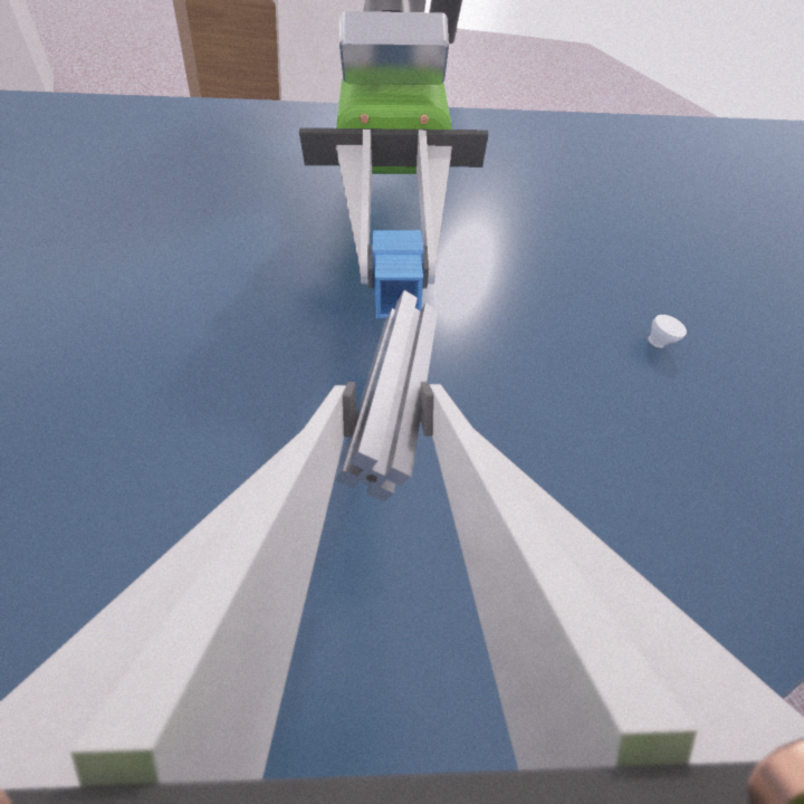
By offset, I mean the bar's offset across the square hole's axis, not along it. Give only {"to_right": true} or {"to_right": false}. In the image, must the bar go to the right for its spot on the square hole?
{"to_right": false}
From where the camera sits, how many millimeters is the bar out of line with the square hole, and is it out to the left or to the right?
5 mm, to the right
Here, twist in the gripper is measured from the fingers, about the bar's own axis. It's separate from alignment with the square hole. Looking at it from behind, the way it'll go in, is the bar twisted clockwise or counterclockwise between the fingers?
clockwise
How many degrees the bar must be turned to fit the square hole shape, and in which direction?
29° counterclockwise
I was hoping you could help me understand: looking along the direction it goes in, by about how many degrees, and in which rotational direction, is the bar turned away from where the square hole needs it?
29° clockwise
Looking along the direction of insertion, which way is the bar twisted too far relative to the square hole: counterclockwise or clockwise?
clockwise
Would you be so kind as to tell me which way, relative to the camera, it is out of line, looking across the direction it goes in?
Toward the camera
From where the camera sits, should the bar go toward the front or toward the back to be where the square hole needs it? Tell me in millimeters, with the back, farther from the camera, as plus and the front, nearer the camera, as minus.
+2 mm
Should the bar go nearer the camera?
No
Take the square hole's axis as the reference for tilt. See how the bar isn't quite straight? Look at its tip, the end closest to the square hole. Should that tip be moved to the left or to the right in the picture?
Left
